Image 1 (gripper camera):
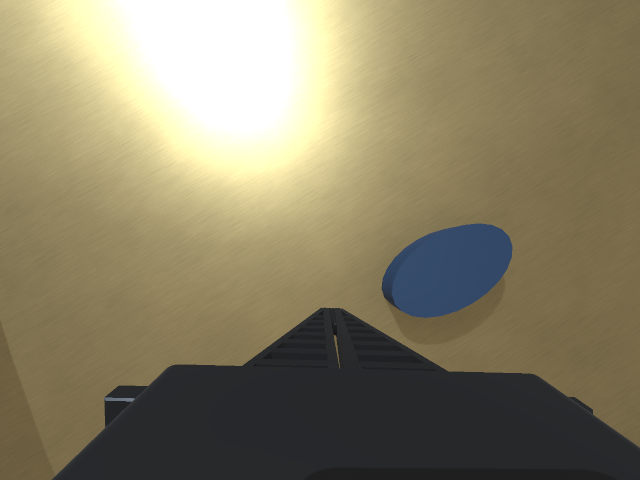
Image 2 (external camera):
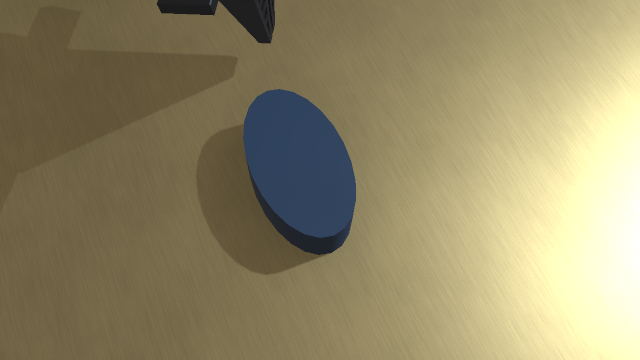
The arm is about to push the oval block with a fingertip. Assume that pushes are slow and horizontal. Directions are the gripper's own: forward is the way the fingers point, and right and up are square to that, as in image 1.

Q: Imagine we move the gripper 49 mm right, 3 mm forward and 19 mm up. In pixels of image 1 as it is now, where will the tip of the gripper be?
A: (406, 284)

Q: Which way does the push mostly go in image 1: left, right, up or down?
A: right

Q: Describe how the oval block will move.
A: It slides along with almost no turn.
